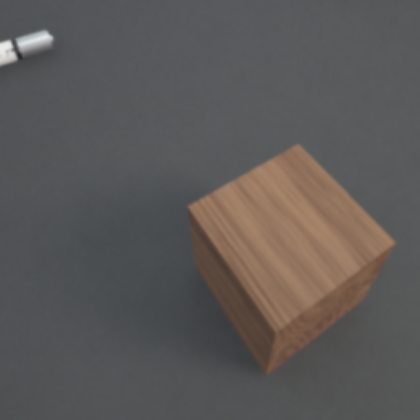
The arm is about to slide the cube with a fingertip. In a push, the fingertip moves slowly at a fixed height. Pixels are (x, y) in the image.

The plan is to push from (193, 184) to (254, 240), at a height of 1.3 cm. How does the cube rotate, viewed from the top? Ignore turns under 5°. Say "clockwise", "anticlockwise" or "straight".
straight
